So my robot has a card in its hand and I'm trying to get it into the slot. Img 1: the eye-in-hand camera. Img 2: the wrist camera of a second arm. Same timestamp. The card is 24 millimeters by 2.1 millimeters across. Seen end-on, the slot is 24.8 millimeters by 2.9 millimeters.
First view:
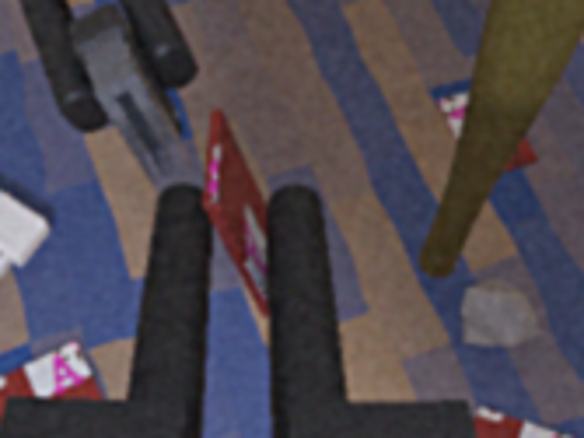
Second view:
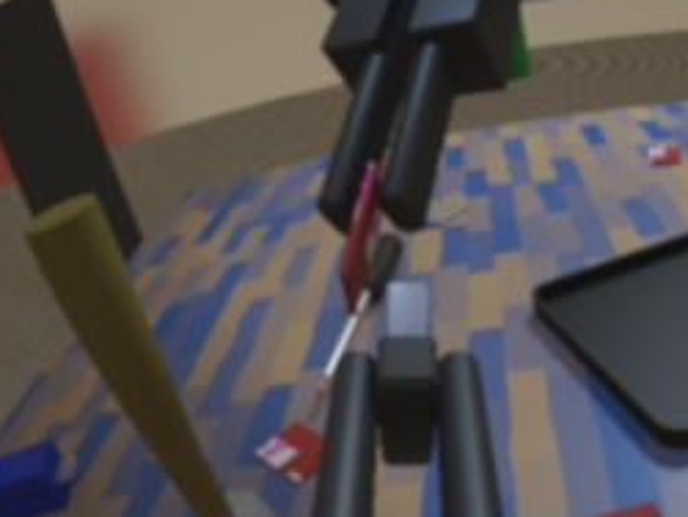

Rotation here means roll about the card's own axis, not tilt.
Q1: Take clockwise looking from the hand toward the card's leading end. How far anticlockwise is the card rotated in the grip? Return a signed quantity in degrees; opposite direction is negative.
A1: 23
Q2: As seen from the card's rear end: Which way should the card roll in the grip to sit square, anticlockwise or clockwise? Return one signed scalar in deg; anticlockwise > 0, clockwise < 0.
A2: -23
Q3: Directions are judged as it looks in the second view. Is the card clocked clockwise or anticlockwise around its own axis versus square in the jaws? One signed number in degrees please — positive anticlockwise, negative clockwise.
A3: -23
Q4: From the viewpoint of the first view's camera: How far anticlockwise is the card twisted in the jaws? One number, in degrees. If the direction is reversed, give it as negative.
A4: 23
